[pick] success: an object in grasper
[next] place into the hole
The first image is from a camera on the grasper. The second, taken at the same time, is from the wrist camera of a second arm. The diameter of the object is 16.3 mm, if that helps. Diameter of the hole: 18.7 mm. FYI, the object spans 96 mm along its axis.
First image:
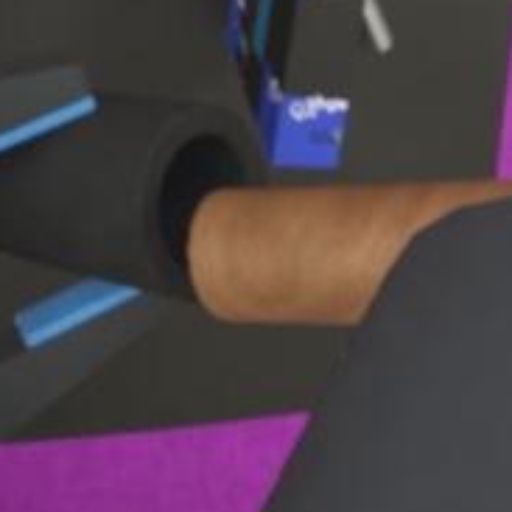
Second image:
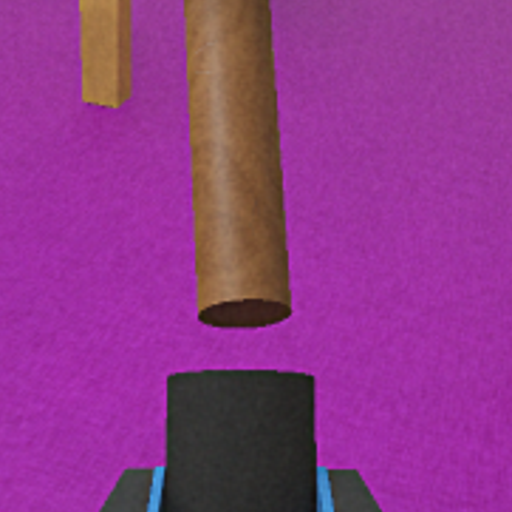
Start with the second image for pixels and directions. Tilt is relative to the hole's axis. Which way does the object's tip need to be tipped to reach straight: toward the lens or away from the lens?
Away from the lens, by 9°.
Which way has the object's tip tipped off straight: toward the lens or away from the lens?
Toward the lens, by 9°.
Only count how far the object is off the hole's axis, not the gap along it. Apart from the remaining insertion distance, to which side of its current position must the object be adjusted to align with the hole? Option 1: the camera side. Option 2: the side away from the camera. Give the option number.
2
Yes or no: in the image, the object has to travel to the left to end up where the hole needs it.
Yes
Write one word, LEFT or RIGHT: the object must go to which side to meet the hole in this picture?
LEFT
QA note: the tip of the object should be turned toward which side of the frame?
Left
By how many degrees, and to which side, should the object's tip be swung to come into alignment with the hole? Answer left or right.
3 degrees, left
